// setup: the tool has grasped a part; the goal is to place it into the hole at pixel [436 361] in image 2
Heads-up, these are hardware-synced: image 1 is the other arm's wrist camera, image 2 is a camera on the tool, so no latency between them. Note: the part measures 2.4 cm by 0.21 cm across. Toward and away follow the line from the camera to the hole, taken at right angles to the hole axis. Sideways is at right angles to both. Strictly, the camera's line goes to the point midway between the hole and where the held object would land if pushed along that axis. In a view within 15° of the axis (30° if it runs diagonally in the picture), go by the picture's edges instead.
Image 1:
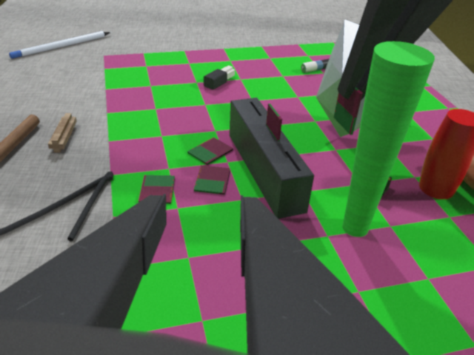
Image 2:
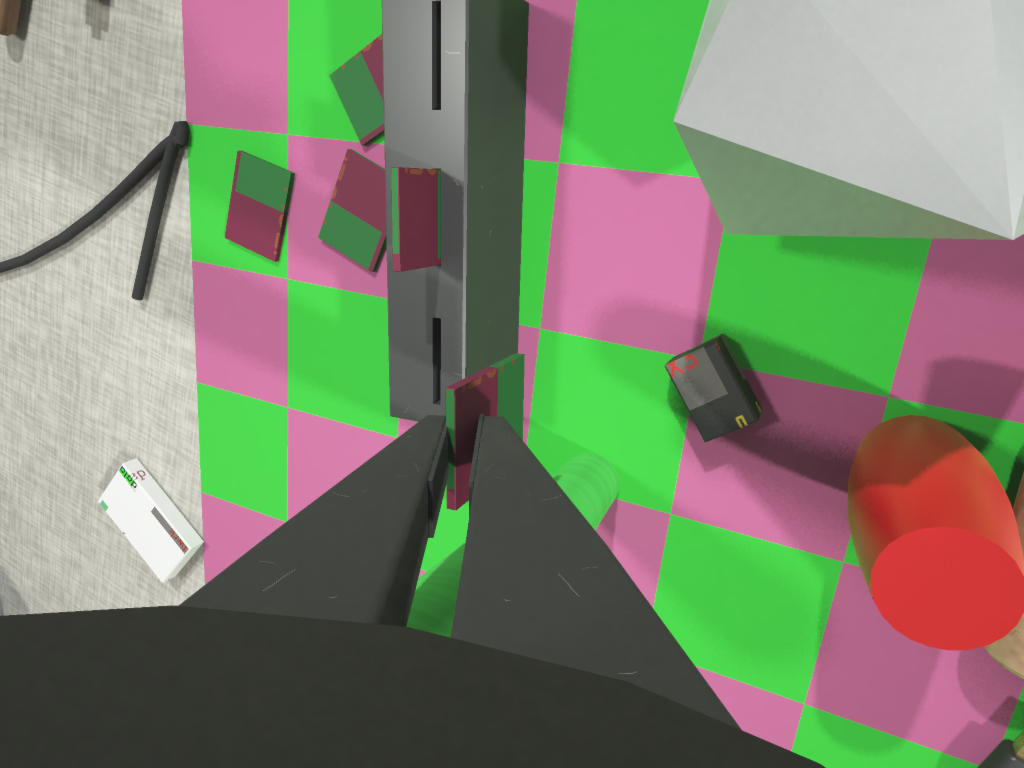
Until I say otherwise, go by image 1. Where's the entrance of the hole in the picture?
[292, 161]
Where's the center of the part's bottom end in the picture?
[342, 126]
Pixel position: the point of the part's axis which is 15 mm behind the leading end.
[346, 107]
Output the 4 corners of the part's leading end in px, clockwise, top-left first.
[333, 117], [335, 117], [352, 135], [350, 135]
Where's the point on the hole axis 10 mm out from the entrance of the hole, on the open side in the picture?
[294, 149]
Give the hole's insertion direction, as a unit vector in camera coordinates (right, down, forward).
[-0.04, 0.79, 0.62]
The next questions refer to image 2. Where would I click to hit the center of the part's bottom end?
[519, 405]
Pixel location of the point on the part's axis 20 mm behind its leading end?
[479, 431]
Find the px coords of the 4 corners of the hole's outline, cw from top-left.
[432, 317], [440, 318], [440, 405], [432, 403]
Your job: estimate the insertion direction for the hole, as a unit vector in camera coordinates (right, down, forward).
[0.40, -0.24, 0.88]
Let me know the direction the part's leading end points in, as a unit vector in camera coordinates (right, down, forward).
[0.40, -0.24, 0.88]
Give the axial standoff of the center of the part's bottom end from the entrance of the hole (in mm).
24
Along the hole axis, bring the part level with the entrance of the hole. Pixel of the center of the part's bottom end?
[557, 380]
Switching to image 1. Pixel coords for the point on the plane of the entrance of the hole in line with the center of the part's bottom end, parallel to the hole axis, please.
[336, 154]
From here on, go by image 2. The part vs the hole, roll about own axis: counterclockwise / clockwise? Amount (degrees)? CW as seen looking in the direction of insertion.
1° counterclockwise
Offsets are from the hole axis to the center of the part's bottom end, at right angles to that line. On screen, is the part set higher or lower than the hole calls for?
lower
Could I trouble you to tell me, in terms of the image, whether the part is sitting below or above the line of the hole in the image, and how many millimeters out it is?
Below, 19 mm
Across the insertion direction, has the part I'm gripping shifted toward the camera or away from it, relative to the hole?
It has shifted toward the camera.
